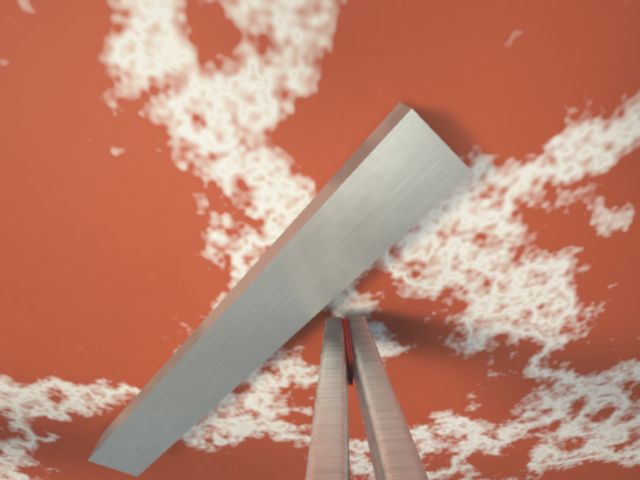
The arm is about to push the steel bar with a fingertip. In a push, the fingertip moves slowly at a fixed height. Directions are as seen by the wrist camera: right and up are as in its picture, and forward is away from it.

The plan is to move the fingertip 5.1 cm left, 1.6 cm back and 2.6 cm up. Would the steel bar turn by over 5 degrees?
Yes

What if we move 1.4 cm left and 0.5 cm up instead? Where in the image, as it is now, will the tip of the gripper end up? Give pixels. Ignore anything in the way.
(316, 318)

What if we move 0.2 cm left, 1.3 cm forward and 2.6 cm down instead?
(340, 372)

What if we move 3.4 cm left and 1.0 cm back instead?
(270, 335)
